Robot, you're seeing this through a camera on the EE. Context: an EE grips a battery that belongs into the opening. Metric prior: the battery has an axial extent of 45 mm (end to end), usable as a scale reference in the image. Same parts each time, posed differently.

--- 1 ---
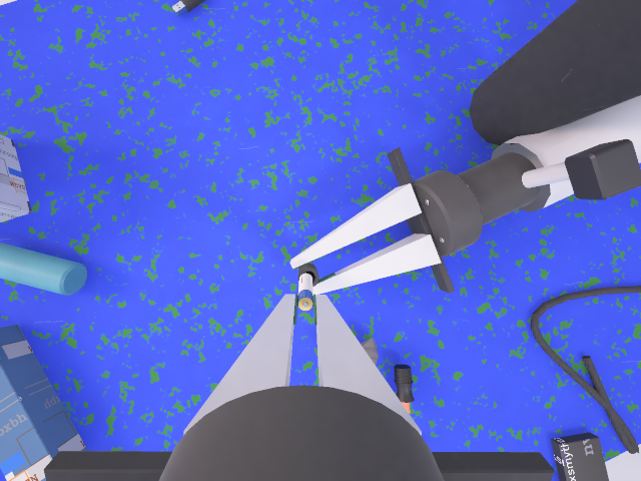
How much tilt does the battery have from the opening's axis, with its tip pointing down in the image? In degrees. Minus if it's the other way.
-9
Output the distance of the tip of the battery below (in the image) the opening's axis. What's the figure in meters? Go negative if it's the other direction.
+0.0010
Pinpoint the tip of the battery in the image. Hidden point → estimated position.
x=305, y=279

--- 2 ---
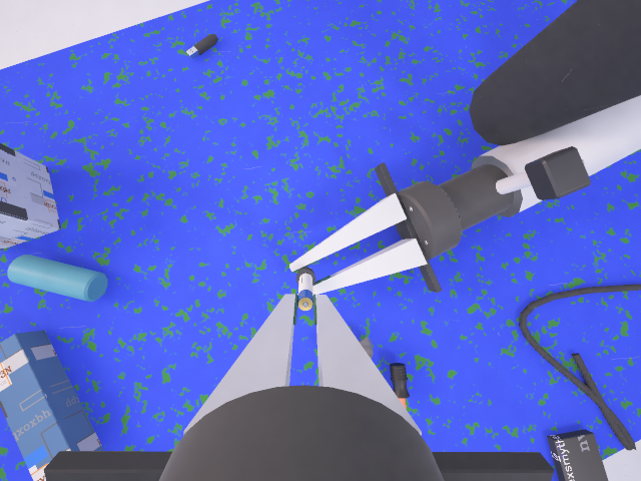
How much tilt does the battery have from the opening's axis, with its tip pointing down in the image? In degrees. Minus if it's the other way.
-14
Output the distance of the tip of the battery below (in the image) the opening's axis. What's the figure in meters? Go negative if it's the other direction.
-0.0031
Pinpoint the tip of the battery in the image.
x=305, y=279

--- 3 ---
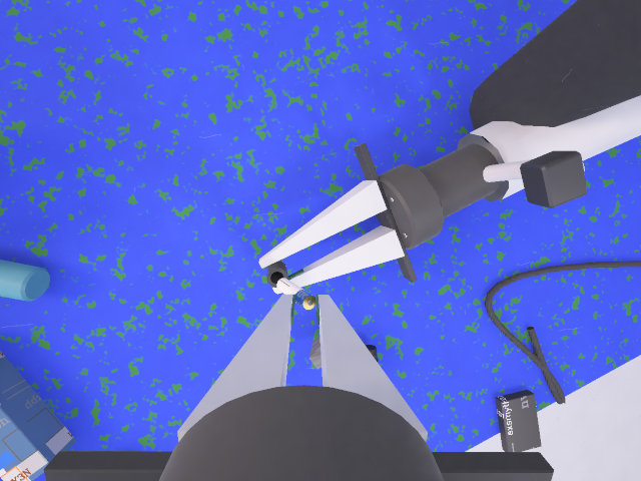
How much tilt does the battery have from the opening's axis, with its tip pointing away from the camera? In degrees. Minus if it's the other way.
+3
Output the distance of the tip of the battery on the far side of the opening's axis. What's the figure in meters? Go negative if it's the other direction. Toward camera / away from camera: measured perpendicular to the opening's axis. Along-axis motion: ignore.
+0.0010
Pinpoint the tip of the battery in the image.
x=282, y=284

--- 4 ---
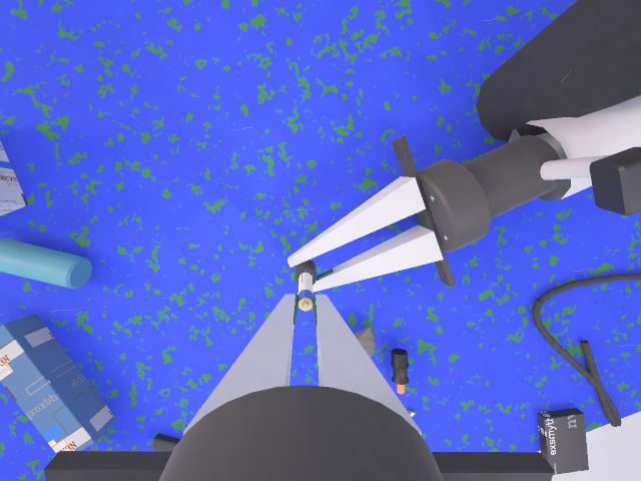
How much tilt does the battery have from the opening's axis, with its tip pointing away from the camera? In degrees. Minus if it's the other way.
0
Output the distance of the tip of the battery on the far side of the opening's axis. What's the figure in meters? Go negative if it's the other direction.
-0.0001
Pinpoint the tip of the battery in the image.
x=305, y=278

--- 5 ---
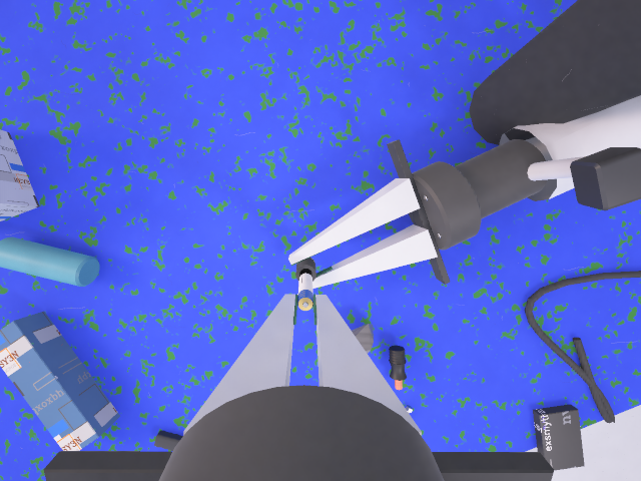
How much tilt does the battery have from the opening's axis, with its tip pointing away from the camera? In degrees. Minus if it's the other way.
0
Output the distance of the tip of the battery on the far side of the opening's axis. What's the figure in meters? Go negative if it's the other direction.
0.0000
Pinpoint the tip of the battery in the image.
x=305, y=279

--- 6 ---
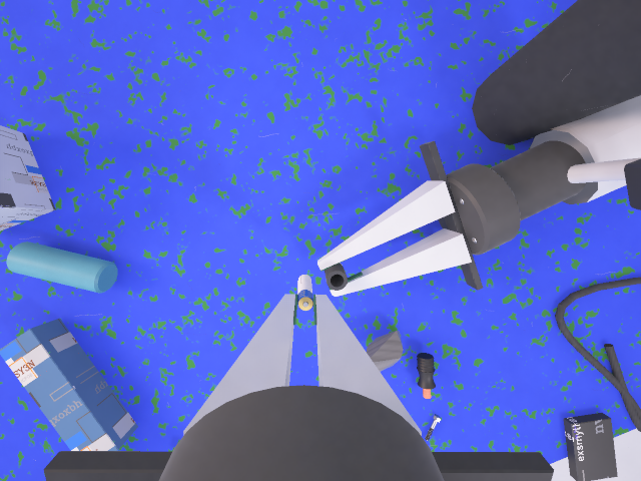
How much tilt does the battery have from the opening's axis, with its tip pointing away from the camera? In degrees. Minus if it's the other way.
+1
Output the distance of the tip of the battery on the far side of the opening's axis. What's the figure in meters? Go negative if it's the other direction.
-0.0041
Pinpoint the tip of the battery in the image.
x=304, y=280

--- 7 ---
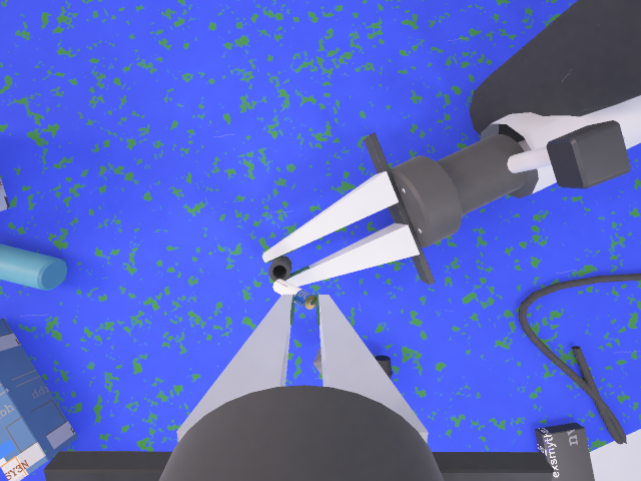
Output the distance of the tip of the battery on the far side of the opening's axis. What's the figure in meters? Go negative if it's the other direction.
+0.0097
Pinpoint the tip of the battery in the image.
x=278, y=285

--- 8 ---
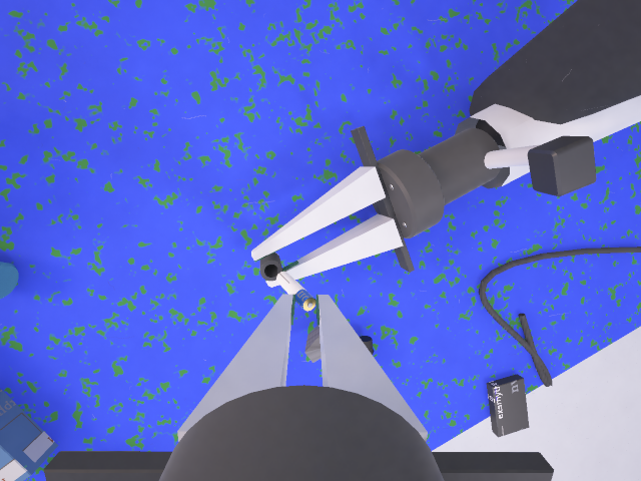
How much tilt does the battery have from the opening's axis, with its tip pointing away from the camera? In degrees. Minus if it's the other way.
-6
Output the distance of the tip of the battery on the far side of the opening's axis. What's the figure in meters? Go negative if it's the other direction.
+0.0062
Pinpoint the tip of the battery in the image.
x=282, y=277
